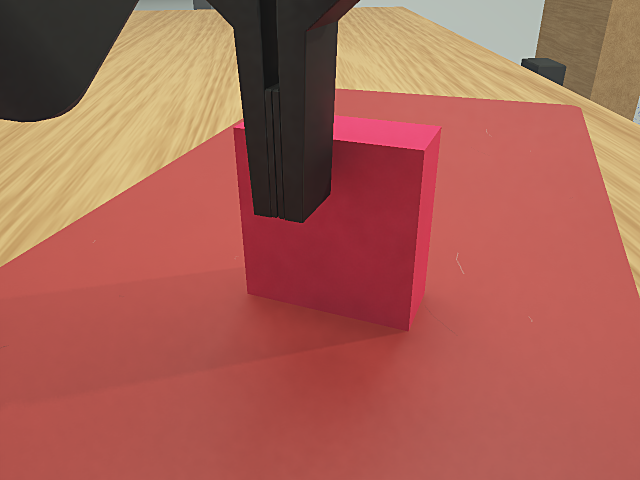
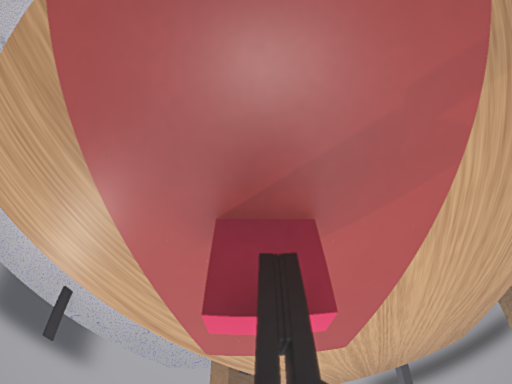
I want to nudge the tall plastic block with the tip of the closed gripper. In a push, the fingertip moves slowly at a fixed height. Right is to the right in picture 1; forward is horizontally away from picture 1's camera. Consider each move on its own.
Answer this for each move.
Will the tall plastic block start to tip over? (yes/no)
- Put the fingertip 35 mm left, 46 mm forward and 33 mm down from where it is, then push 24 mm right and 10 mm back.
no
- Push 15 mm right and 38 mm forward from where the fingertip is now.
yes
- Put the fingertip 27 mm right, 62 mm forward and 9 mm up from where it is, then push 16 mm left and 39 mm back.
yes
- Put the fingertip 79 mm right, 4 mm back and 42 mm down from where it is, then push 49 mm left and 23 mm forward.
no
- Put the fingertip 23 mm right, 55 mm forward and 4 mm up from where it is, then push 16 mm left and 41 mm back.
yes
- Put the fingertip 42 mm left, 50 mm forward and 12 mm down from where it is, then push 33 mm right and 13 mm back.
no
